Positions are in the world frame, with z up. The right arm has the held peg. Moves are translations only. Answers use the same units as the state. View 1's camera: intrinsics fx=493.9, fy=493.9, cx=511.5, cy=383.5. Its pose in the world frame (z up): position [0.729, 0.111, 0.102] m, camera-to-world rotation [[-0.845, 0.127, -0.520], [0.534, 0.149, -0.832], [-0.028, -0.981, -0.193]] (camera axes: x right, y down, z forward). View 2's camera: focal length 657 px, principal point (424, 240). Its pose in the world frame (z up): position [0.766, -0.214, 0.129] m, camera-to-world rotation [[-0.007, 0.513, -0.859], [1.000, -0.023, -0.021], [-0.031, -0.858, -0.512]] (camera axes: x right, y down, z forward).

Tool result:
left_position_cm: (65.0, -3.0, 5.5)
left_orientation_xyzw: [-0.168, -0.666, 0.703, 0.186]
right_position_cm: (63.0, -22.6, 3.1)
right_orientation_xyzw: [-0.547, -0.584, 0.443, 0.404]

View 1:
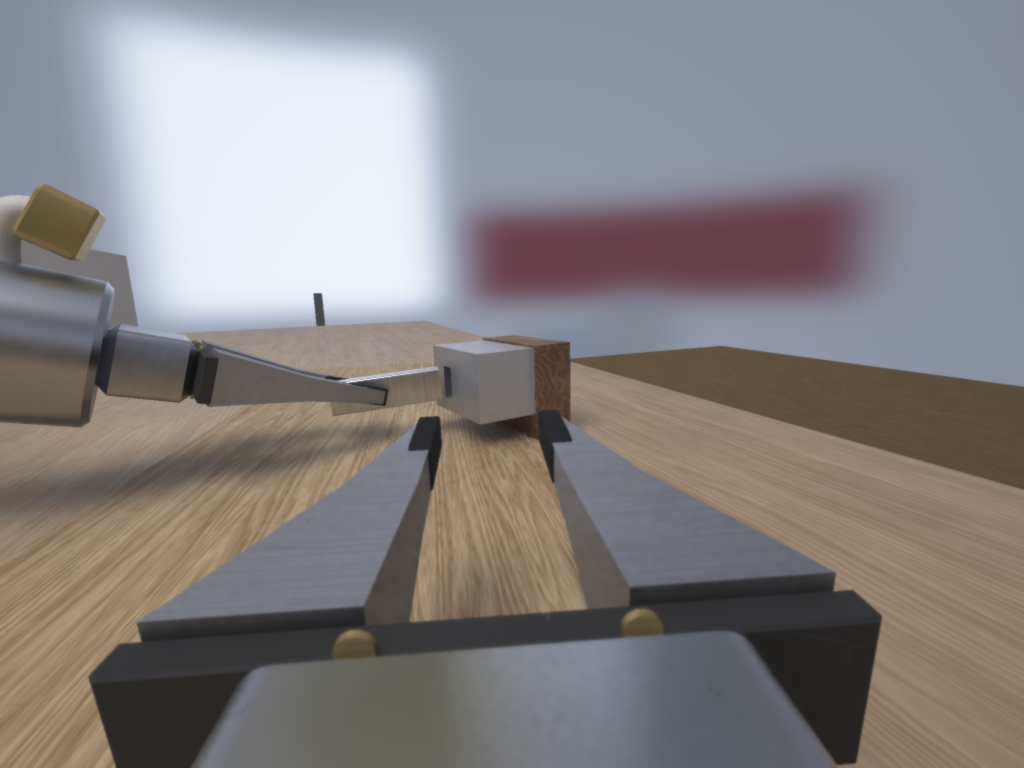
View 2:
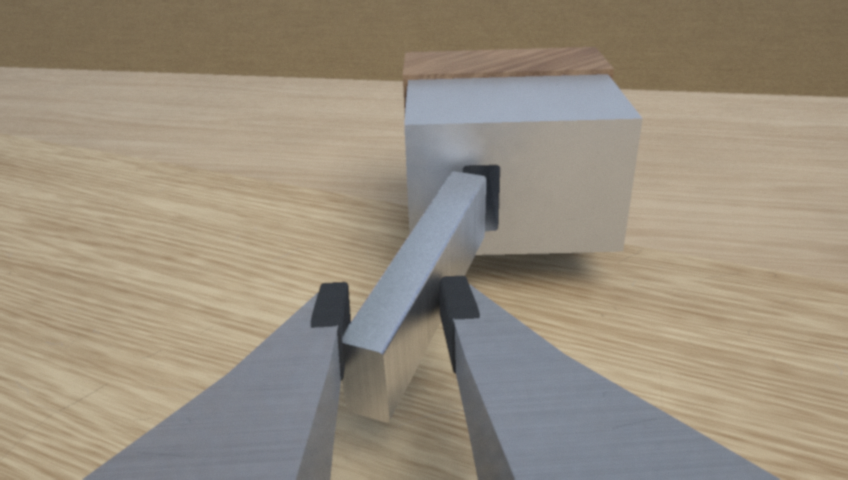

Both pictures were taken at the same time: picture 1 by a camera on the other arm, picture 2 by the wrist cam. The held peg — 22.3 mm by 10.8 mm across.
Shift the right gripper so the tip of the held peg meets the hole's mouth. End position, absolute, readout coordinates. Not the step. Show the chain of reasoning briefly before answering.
Now at (63.0, -22.6, 3.1)
Move by (-0.4, 0.4, 0.0)
x: 63.0 - 0.4 = 62.6
y: -22.6 + 0.4 = -22.2
z: 3.1 + 0.0 = 3.1
Answer: (62.6, -22.2, 3.1)

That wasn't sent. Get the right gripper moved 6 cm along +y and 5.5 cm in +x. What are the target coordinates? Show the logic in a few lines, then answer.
Now at (63.0, -22.6, 3.1)
Move by (5.5, 6.0, 0.0)
x: 63.0 + 5.5 = 68.5
y: -22.6 + 6.0 = -16.6
z: 3.1 + 0.0 = 3.1
Answer: (68.5, -16.6, 3.1)

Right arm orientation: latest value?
[-0.547, -0.584, 0.443, 0.404]
